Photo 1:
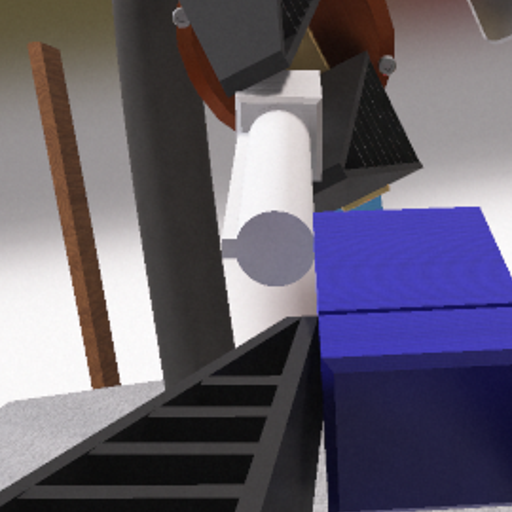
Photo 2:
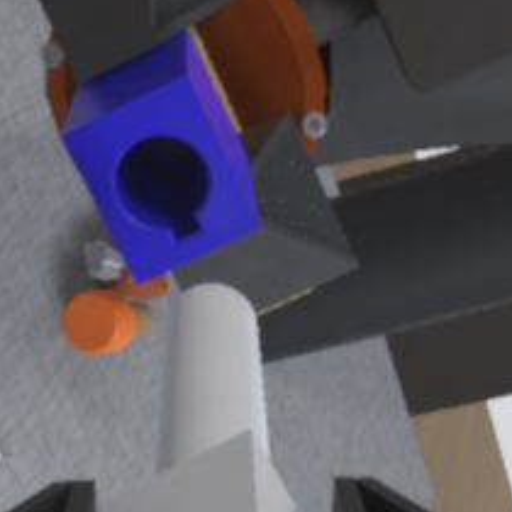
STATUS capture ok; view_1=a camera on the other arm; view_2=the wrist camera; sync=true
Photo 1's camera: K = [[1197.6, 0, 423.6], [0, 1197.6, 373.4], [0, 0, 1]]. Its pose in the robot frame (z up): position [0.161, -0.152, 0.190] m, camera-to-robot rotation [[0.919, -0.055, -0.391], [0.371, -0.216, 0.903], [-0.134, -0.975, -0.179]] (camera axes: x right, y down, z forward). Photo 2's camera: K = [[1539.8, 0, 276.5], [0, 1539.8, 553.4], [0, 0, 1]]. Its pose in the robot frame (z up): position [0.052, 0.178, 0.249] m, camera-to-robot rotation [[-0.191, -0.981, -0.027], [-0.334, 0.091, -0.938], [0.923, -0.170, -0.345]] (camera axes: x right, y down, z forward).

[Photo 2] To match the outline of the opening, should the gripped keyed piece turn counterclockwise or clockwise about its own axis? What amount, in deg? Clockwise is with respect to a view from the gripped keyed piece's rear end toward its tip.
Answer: clockwise, 3°
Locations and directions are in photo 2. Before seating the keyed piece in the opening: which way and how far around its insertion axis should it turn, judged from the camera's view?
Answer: clockwise 3°
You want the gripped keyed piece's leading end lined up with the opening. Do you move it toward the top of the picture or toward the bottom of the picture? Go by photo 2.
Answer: up
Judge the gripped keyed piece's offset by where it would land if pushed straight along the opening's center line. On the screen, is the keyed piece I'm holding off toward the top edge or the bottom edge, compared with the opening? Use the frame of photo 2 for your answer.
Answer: bottom
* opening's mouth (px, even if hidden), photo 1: (397, 274)
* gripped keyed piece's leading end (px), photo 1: (275, 249)
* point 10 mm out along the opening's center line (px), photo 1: (391, 248)
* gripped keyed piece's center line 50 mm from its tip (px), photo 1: (278, 154)
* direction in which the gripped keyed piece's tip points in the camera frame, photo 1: [0.10, 0.43, -0.90]
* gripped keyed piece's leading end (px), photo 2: (211, 327)
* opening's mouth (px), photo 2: (161, 183)
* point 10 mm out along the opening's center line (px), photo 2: (160, 201)
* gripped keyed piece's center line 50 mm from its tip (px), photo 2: (213, 489)
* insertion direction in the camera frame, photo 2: [-0.05, -0.44, 0.90]
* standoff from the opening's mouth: 14 mm
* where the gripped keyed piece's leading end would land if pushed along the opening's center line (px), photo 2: (209, 295)
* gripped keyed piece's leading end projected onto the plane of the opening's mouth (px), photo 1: (274, 285)
